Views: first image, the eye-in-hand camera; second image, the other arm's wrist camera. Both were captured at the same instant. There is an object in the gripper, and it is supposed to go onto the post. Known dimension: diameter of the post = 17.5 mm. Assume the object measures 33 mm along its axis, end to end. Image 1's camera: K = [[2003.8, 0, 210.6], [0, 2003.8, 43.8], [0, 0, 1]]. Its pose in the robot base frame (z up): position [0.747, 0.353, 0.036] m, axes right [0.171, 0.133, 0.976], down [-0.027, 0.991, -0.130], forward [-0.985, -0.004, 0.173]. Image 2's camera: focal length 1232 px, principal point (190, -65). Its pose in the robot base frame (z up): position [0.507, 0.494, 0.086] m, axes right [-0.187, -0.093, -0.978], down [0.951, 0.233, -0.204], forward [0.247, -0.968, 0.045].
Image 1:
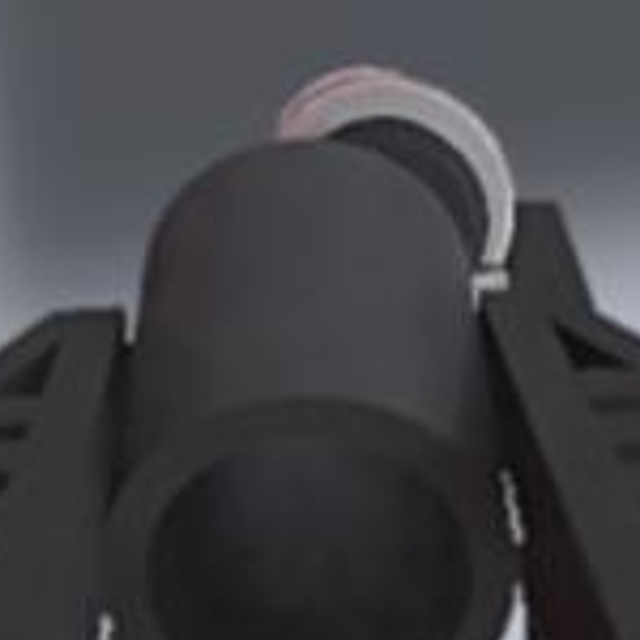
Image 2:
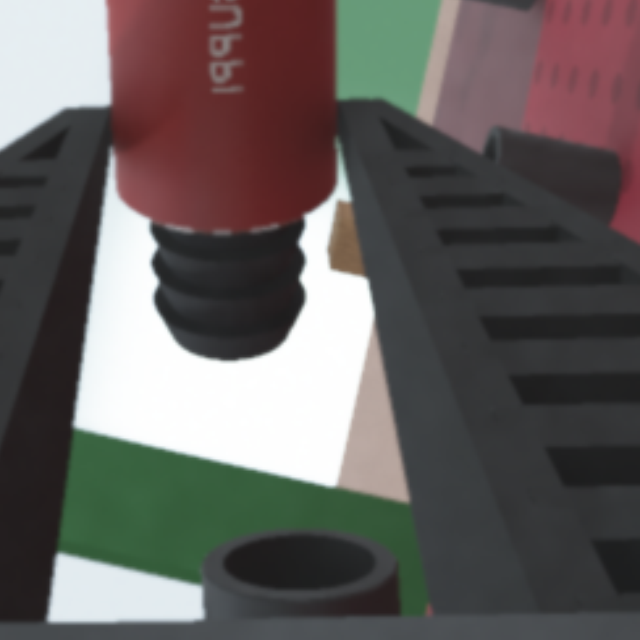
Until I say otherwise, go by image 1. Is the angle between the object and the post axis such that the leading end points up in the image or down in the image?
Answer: up
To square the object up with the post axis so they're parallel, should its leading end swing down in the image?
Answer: yes
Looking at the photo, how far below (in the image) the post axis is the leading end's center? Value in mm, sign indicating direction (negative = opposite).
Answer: 1.5
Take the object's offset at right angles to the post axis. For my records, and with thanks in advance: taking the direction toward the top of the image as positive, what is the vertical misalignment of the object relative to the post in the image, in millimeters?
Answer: -1.5 mm
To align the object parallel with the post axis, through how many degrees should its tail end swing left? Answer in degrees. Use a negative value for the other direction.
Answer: 0
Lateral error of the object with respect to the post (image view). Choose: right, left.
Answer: Left
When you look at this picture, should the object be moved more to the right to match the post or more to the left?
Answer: right
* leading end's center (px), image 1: (305, 287)
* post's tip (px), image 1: (390, 226)
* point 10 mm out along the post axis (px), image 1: (395, 237)
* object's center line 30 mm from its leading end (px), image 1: (308, 542)
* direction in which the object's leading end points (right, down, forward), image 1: [0.04, -0.36, 0.93]
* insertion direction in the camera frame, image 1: [0.05, 0.00, 1.00]
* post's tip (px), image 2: (230, 328)
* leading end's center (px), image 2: (299, 560)
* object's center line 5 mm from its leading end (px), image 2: (301, 606)
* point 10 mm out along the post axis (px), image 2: (233, 406)
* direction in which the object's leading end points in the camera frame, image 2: [-0.04, -0.99, 0.14]
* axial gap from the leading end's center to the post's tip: 29.9 mm
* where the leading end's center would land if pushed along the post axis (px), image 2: (295, 332)
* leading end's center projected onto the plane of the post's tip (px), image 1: (306, 243)
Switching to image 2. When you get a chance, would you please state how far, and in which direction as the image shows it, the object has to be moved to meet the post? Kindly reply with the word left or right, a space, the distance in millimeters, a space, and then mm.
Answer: left 7.2 mm
